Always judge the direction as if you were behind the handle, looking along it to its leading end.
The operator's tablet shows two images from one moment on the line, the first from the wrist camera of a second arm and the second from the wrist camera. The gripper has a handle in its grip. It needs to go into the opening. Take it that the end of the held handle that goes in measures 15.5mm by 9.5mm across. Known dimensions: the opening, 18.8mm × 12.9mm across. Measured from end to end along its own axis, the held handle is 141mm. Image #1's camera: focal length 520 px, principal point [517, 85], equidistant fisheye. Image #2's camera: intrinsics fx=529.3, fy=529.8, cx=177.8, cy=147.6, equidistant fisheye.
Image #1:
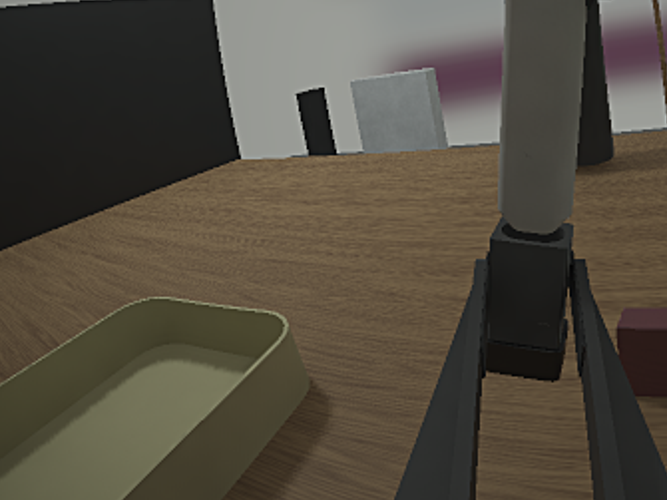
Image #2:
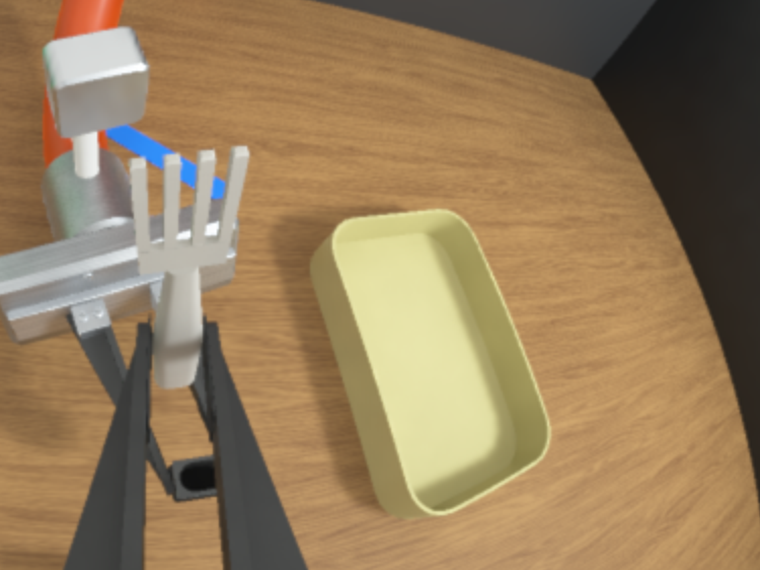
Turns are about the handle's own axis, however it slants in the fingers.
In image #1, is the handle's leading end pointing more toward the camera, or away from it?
Away
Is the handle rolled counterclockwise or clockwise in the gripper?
Counterclockwise
